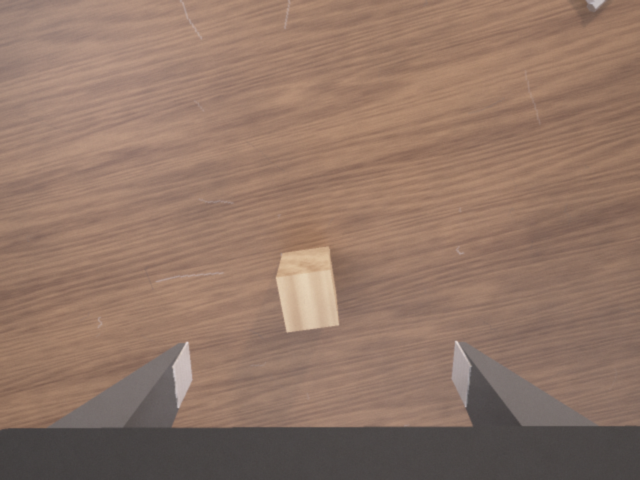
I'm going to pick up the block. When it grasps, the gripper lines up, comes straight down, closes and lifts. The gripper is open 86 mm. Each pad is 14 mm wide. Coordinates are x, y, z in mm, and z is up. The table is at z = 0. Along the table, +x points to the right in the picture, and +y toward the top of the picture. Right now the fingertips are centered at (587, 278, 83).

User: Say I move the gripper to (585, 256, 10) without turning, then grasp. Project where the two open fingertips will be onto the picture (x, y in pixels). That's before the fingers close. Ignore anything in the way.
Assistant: (231, 318) and (402, 318)

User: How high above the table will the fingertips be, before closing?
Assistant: 10 mm

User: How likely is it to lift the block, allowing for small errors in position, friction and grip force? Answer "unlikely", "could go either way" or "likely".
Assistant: could go either way
